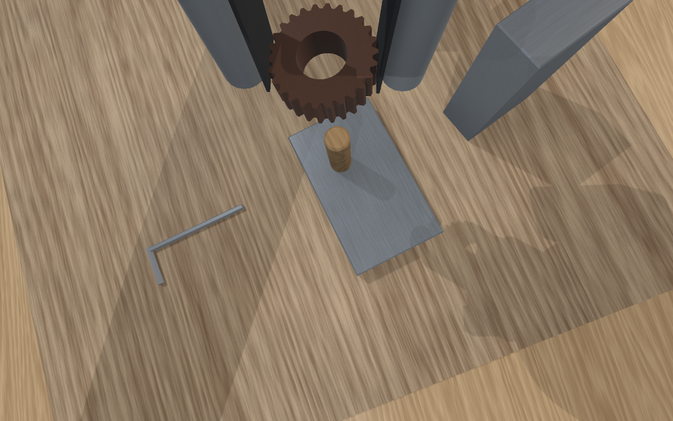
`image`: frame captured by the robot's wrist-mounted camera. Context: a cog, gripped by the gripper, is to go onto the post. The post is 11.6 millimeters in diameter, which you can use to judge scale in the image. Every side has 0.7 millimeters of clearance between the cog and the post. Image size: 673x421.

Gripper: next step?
Tilt the cog's rear end 2° right, pivoting on its bottom. Move the cog 1.2 mm farther from the camera. Then slide it straight on.

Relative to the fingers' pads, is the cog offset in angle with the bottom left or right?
right

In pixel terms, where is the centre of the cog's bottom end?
[326, 74]

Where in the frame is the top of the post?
[336, 137]

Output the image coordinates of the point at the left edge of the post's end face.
[325, 139]

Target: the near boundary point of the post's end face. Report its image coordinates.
[338, 148]

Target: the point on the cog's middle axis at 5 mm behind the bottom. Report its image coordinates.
[323, 64]

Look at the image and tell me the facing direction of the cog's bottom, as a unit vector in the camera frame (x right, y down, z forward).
[0.10, 0.12, 0.99]

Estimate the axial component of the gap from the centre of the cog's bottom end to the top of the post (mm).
48.3

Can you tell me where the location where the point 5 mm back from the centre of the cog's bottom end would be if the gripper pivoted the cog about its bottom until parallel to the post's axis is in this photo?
[324, 63]

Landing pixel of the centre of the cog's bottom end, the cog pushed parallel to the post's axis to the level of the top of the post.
[336, 140]
